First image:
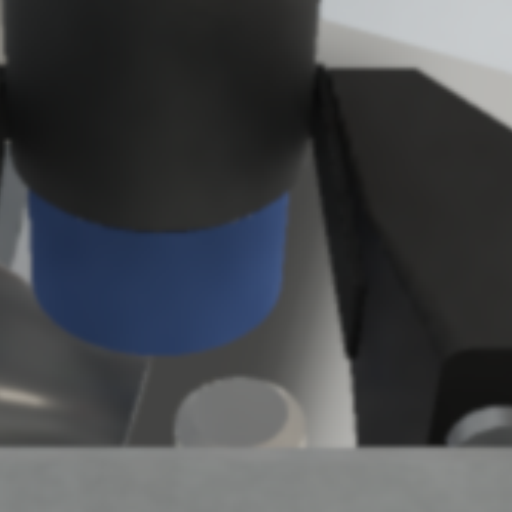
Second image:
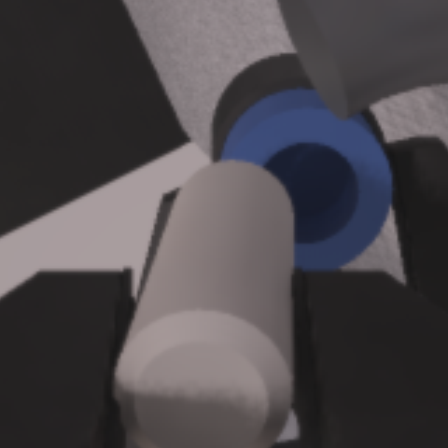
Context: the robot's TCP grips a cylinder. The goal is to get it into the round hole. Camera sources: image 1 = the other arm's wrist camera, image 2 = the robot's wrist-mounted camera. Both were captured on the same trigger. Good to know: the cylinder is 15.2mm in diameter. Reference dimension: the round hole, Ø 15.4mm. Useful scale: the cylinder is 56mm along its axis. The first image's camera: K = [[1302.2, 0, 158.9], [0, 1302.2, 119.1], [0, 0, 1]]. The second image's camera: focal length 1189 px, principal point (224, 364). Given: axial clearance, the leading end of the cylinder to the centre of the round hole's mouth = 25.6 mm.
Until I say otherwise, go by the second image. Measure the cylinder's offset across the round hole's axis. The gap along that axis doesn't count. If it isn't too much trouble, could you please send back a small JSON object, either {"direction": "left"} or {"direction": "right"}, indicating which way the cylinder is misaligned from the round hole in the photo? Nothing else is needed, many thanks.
{"direction": "left"}
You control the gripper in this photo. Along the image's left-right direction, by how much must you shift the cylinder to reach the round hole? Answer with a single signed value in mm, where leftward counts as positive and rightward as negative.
-10 mm
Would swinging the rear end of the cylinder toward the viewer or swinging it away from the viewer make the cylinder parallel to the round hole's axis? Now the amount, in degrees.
1.3° away
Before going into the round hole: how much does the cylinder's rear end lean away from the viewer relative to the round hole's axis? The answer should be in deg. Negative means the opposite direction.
-1.3
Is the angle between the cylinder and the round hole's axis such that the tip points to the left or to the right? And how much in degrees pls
3.6° right
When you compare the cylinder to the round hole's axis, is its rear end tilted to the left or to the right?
Left
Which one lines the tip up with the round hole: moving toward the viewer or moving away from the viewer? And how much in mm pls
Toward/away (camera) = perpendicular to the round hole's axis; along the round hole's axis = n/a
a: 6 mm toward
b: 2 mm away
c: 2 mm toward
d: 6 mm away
d
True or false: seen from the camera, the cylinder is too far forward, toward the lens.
True
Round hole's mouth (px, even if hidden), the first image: (156, 271)
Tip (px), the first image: (239, 411)
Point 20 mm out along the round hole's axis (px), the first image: (153, 416)
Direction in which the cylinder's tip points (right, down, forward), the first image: [-0.05, -0.84, -0.54]
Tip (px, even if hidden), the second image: (233, 215)
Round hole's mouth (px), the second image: (306, 193)
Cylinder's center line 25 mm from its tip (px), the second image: (222, 281)
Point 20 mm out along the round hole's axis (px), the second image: (317, 235)
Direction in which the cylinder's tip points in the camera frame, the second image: [0.06, -0.39, 0.92]
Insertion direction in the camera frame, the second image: [-0.01, -0.41, 0.91]
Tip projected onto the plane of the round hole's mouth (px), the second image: (230, 164)
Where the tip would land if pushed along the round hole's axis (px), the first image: (251, 233)
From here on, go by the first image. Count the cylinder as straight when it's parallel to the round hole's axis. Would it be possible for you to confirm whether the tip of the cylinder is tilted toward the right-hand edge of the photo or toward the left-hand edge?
It is tilted toward the left-hand edge.
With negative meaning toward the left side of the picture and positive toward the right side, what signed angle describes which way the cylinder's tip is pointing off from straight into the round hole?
-3.4°
